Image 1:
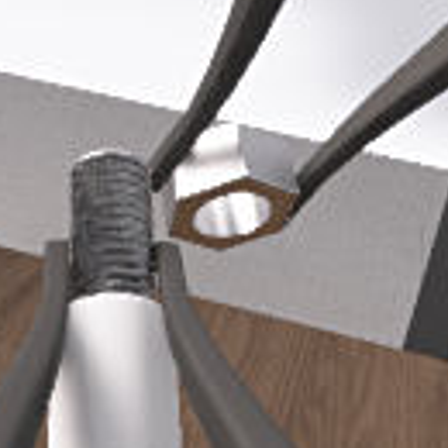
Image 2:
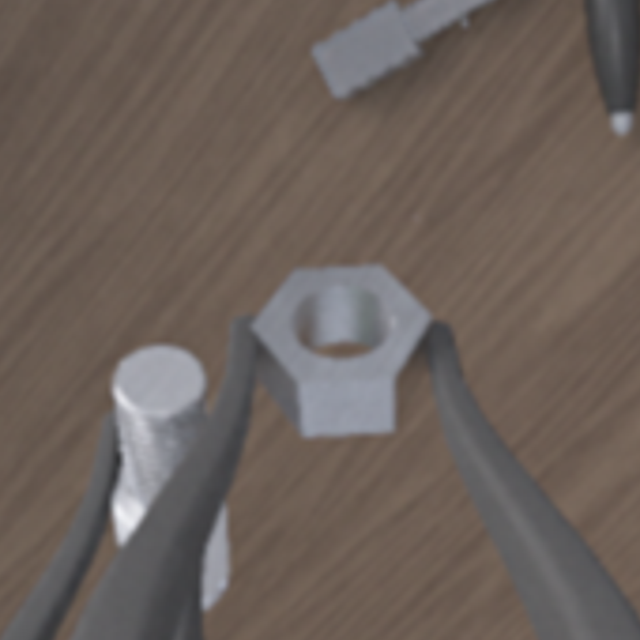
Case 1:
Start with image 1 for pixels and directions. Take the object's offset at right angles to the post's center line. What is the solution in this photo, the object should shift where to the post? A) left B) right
A
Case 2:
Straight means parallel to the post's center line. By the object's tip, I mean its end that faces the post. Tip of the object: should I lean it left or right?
Left.
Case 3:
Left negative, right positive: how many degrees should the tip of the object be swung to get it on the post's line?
-6°
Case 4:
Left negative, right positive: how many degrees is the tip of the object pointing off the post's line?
6°
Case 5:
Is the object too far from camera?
Yes
